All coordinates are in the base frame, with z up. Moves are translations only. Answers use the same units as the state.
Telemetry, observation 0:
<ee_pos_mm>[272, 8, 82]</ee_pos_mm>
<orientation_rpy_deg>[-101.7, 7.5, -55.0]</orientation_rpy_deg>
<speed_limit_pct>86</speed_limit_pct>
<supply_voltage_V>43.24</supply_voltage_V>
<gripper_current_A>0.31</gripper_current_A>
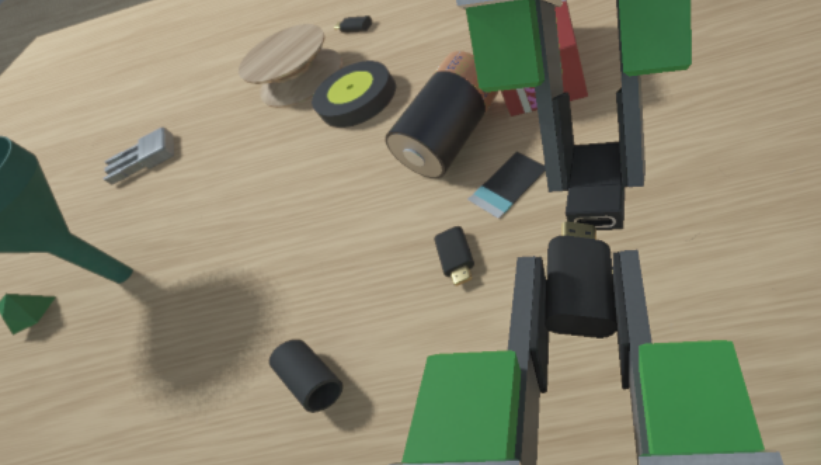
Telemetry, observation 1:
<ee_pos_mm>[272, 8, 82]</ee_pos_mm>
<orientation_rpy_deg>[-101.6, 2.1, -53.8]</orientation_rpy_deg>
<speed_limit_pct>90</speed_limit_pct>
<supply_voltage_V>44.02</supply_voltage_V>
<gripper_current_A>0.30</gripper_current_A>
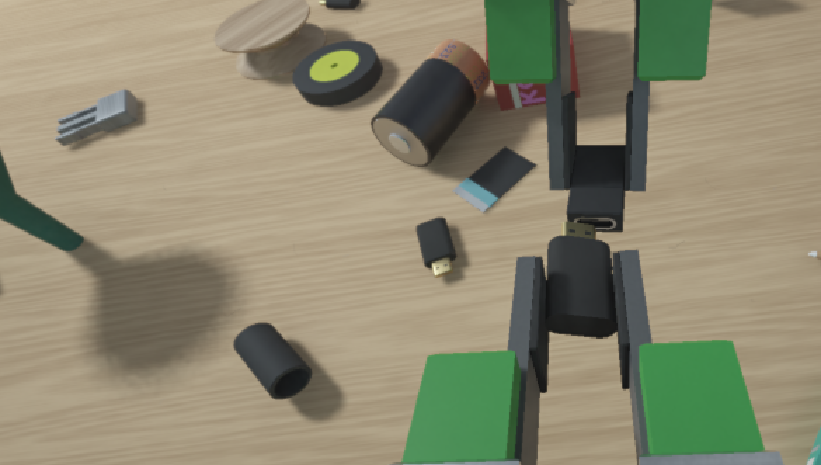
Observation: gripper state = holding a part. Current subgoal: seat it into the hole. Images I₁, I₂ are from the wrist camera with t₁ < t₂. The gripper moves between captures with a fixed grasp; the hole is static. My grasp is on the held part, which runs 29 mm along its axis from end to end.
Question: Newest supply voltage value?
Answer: 44.02 V

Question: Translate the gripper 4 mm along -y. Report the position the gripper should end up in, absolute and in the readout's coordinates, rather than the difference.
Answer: [272, 4, 82]
